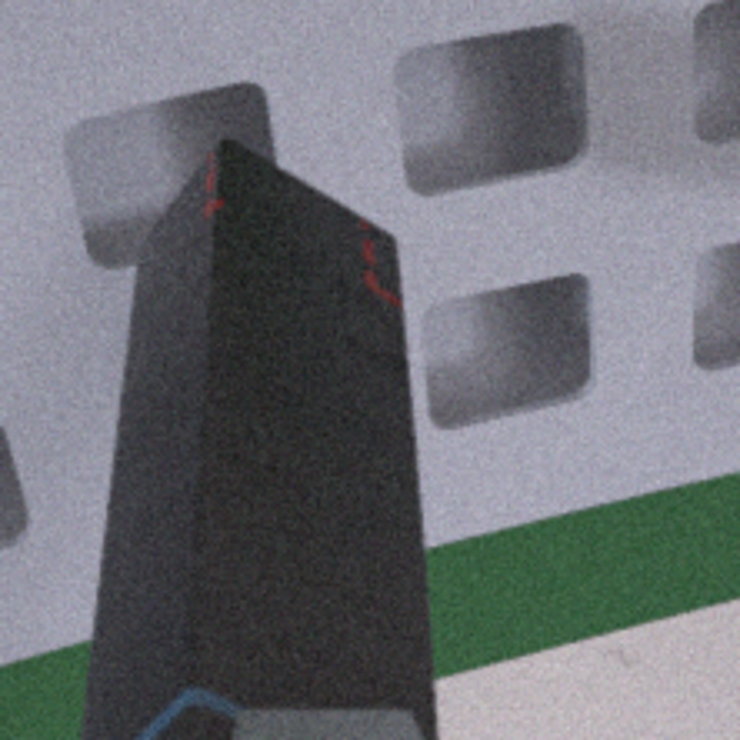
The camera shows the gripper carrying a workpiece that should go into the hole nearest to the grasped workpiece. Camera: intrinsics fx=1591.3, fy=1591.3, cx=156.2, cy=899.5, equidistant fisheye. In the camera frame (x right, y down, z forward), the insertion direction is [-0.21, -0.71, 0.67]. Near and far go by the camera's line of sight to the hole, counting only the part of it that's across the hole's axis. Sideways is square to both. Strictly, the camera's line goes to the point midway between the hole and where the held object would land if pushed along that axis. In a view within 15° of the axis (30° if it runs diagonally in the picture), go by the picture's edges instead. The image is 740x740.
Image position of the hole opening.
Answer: (177, 176)

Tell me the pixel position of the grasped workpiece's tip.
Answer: (268, 237)

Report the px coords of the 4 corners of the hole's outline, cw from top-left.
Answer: (57, 126), (266, 76), (290, 227), (92, 276)

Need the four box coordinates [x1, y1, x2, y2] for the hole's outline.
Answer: [57, 76, 290, 276]

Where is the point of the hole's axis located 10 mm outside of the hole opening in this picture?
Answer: (202, 215)

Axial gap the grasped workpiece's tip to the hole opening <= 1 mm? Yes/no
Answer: No

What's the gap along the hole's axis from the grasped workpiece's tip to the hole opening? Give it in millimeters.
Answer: 29 mm

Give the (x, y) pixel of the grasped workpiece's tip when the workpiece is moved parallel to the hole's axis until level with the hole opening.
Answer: (184, 121)

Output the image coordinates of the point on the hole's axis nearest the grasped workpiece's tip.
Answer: (258, 302)

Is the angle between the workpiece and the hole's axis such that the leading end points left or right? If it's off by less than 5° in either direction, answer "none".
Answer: Right

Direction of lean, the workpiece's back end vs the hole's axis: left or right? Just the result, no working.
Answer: Left

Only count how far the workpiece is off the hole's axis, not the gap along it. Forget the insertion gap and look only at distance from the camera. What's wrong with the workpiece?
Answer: Too close to the camera.

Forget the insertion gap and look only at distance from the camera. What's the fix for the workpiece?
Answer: Move it away from the camera.

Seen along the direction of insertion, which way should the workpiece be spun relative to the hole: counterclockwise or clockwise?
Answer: It should be spun counterclockwise.

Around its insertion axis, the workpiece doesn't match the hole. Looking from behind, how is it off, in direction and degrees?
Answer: Clockwise by 42°

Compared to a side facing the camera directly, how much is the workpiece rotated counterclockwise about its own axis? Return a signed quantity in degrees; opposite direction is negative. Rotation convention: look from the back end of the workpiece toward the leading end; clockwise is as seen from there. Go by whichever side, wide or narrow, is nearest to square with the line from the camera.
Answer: -34
